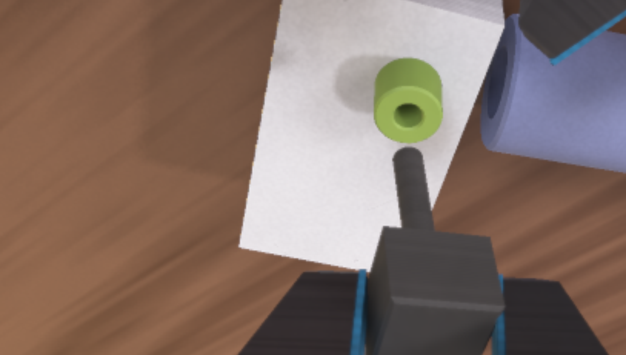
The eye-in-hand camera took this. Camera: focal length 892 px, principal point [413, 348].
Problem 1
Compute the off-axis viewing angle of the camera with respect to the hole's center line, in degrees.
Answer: 37 deg
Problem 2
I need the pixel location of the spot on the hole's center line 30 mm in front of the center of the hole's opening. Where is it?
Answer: [407, 257]
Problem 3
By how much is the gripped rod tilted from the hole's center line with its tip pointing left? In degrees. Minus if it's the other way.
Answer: 6
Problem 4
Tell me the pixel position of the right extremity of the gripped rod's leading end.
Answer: [422, 156]
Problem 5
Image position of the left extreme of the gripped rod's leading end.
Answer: [392, 158]
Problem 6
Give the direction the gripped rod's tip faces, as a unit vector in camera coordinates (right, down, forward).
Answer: [-0.10, -0.78, 0.61]
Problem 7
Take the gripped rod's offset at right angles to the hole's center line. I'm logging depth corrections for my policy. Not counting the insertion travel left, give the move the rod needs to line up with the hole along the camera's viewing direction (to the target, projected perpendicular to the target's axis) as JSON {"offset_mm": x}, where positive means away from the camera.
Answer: {"offset_mm": 4}
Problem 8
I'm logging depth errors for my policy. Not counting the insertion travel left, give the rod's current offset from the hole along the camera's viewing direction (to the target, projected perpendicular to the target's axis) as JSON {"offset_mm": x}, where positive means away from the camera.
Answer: {"offset_mm": -4}
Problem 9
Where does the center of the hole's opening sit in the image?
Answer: [408, 117]
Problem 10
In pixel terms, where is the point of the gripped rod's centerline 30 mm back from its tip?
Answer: [431, 321]
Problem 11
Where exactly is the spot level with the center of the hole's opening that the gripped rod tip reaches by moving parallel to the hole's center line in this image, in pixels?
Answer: [407, 95]
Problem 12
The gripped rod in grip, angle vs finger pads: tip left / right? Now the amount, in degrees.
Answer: Left, 8 deg
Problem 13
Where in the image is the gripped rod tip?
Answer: [407, 157]
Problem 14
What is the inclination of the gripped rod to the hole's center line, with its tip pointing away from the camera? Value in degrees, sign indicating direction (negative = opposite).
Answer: -1
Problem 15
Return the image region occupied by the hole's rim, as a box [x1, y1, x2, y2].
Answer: [393, 104, 422, 128]
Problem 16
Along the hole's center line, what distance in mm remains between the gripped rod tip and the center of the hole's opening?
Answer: 14 mm
